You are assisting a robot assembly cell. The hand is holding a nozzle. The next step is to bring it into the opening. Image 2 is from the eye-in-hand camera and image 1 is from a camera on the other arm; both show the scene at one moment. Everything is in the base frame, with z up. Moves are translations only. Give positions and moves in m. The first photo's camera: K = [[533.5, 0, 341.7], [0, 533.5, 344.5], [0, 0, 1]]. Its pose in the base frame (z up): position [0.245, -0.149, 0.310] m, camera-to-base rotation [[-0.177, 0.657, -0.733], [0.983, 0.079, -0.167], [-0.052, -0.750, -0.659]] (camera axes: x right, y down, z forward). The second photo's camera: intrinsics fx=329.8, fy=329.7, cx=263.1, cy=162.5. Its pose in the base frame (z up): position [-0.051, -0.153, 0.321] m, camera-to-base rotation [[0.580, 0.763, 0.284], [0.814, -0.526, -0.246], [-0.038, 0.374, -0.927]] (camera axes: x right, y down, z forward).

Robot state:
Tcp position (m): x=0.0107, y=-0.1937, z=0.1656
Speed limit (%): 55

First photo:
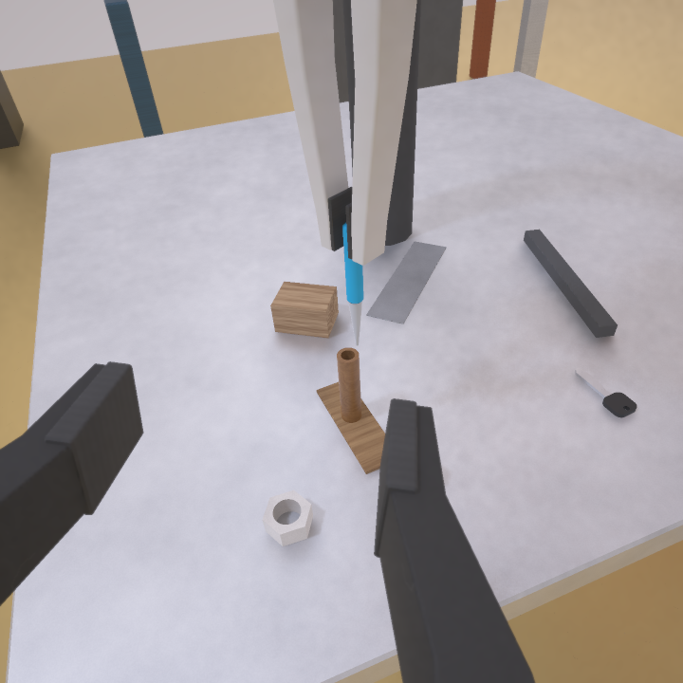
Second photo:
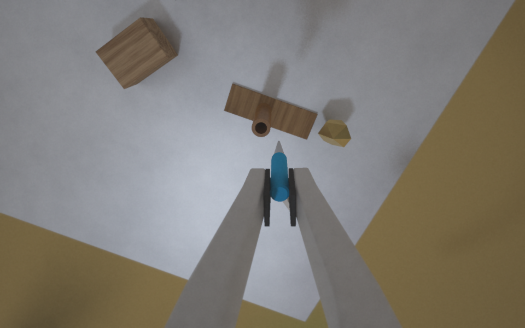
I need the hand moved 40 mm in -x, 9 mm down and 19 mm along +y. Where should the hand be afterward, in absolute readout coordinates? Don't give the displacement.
x=-0.0293, y=-0.1747, z=0.1566
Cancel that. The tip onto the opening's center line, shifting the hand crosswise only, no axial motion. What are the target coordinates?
x=-0.0006, y=-0.2022, z=0.1656
